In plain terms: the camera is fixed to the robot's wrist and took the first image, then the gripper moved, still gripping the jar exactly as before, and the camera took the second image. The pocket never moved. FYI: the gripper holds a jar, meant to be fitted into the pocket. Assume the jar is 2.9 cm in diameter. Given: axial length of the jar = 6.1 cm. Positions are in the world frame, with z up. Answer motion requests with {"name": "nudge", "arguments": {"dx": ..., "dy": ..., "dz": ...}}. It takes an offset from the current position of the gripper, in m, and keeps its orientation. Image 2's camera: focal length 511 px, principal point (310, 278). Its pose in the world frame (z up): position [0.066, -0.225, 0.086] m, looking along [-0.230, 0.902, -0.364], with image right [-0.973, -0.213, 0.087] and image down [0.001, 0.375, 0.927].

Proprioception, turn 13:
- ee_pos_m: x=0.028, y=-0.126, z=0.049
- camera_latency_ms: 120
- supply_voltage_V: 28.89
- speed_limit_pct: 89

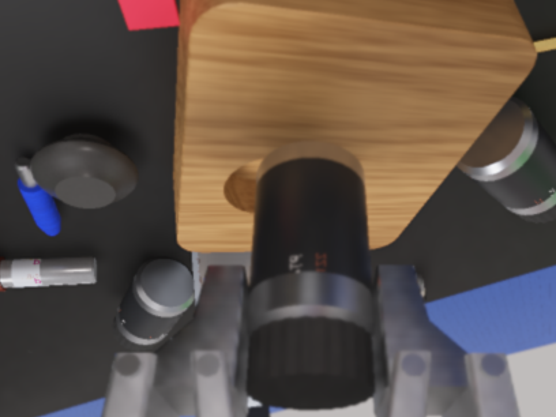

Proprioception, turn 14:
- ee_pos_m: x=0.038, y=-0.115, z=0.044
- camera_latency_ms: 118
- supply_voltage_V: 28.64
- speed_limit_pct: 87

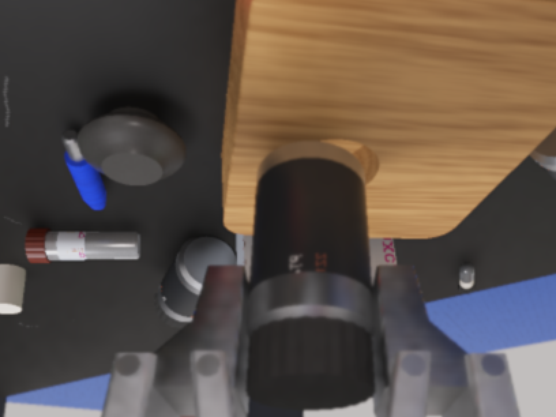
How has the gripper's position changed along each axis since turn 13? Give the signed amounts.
x=0.010, y=0.011, z=-0.005
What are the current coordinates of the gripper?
x=0.038, y=-0.115, z=0.044
